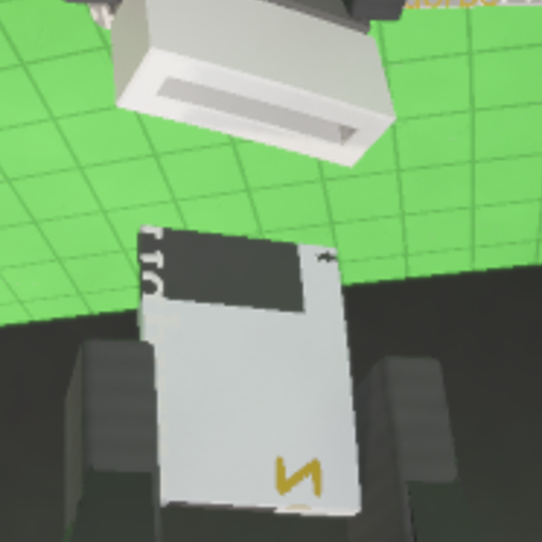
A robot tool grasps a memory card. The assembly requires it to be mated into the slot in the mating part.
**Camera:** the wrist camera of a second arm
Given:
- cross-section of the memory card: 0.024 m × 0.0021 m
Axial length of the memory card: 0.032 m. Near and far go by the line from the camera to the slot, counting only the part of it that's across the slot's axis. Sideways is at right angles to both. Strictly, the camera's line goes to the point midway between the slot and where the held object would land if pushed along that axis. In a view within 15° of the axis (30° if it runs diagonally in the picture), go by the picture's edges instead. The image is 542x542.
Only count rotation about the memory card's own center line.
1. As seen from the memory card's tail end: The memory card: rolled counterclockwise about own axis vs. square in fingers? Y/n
no
